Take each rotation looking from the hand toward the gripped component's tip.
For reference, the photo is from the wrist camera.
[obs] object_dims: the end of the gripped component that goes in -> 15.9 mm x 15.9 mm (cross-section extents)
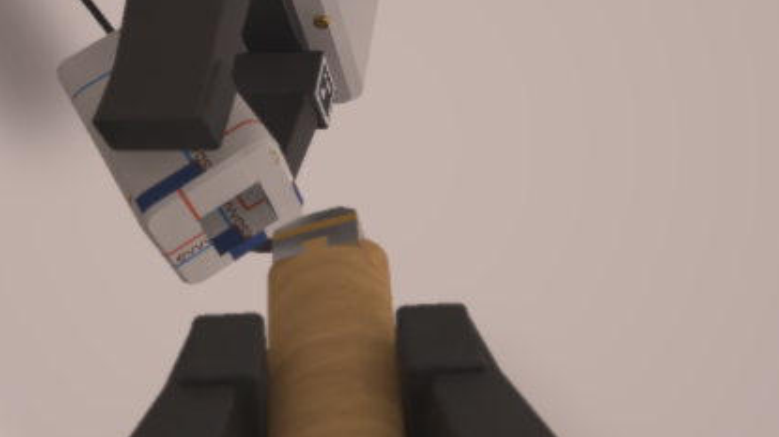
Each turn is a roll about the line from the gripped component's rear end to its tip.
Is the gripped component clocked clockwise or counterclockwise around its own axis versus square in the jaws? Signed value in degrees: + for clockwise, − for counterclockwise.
-15
